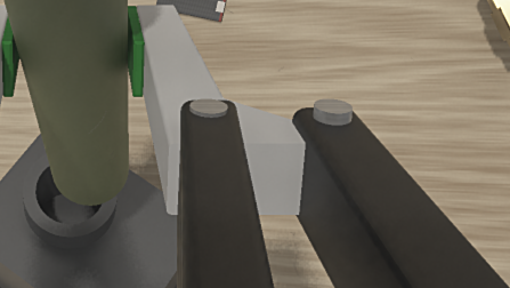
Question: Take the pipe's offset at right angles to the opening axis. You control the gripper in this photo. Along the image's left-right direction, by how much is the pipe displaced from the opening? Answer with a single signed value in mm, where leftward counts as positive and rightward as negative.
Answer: -5.0 mm
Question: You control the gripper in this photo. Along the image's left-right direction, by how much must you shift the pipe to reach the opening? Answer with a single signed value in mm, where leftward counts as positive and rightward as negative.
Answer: +5.0 mm
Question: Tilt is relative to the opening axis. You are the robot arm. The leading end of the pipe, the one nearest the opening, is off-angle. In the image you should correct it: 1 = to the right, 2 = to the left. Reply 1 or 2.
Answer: 2
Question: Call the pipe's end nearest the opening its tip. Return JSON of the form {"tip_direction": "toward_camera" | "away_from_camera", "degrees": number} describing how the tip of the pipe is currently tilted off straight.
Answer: {"tip_direction": "away_from_camera", "degrees": 7}
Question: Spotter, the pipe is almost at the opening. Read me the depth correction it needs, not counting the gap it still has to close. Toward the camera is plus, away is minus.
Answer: -5.7 mm
